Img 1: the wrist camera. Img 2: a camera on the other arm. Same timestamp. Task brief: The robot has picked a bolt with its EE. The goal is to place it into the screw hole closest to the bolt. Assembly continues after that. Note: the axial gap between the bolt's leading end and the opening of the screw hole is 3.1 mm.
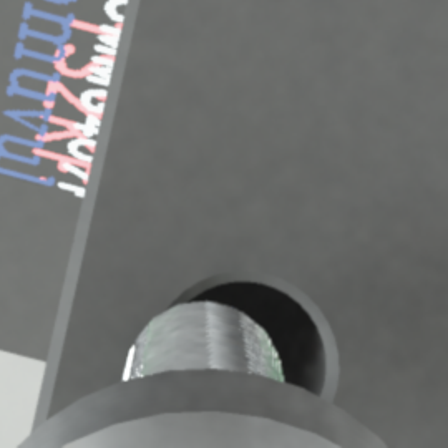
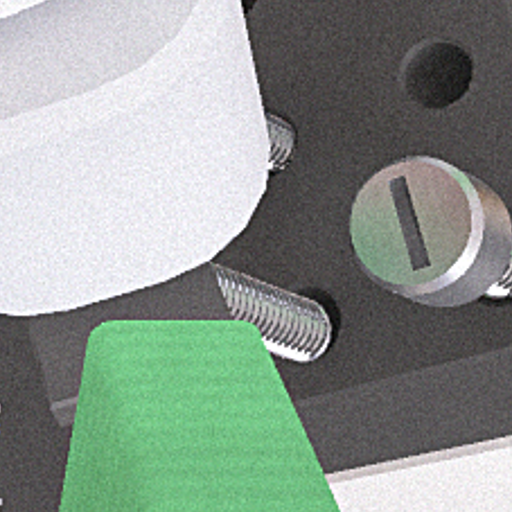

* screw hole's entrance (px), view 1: (243, 367)
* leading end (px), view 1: (202, 377)
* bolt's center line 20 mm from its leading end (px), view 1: (202, 437)
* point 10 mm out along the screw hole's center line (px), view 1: (246, 393)
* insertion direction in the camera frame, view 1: [0.00, 0.04, 1.00]
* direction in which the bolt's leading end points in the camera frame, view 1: [0.00, 0.04, 1.00]
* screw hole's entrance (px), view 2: (305, 319)
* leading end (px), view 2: (303, 331)
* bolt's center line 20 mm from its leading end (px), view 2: (237, 307)
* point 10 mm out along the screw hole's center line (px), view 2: (274, 308)
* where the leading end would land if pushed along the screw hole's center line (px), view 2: (313, 334)
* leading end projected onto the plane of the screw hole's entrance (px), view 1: (202, 369)
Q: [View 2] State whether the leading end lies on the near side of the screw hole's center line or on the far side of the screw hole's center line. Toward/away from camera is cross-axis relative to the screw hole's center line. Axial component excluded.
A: near side
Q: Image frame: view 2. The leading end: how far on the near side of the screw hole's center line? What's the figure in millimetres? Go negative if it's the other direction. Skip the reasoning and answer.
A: 2.4
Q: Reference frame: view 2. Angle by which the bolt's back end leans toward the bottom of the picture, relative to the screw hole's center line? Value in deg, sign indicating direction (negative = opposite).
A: 0
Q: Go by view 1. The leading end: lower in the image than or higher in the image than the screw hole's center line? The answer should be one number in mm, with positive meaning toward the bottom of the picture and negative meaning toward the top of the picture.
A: 0.2
